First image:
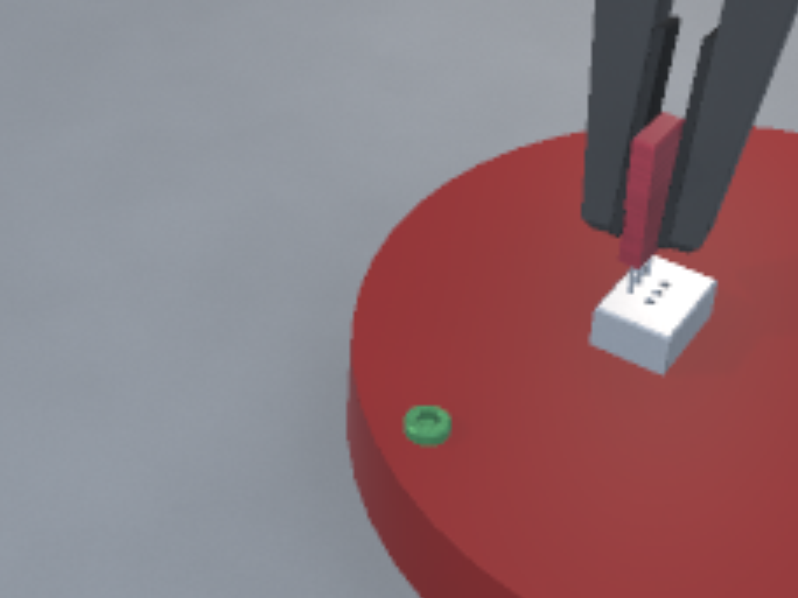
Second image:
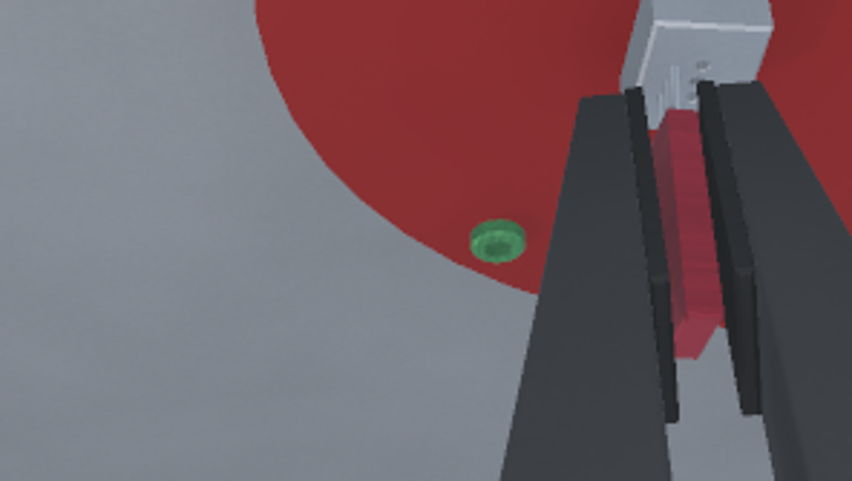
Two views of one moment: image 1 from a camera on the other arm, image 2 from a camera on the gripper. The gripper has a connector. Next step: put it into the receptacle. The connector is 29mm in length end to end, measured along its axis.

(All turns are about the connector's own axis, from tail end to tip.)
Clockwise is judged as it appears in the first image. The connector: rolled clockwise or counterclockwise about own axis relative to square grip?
Clockwise
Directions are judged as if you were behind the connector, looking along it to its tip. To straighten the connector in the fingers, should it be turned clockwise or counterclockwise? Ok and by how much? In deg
Counterclockwise, 16°
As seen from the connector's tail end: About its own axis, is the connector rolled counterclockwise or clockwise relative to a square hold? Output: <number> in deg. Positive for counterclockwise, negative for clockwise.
-16
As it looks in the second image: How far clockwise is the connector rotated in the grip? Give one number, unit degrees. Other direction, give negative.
+16
